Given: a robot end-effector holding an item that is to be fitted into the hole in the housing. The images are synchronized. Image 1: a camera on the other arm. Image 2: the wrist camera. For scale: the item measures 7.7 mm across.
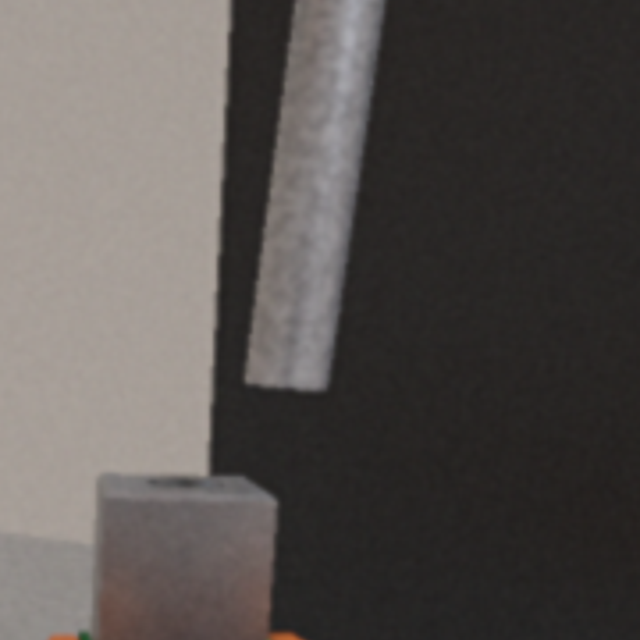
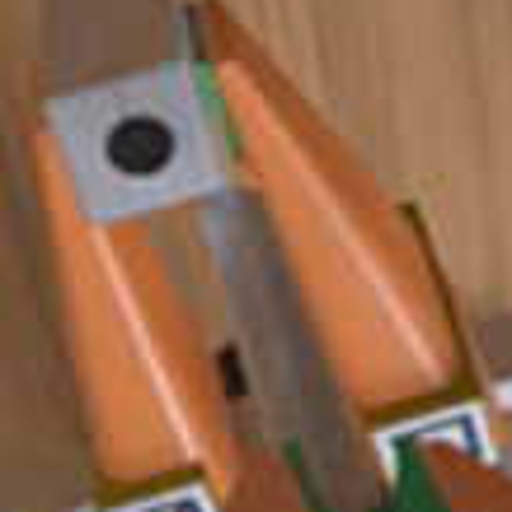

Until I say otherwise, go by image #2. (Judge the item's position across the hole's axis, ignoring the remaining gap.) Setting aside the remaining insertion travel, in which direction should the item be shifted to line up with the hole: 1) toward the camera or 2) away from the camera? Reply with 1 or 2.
1
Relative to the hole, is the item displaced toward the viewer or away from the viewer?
Away from the viewer
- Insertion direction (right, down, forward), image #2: [-0.02, -0.61, 0.79]
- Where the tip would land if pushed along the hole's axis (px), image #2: [226, 170]
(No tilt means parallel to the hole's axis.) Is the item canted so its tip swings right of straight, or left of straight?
Left
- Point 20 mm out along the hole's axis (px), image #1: [195, 285]
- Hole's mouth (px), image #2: [140, 146]
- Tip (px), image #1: [285, 385]
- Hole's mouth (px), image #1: [185, 483]
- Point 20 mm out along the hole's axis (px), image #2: [151, 242]
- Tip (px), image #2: [236, 218]
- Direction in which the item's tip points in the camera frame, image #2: [-0.09, -0.61, 0.79]
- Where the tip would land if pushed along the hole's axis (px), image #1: [278, 492]
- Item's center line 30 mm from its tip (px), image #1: [332, 54]
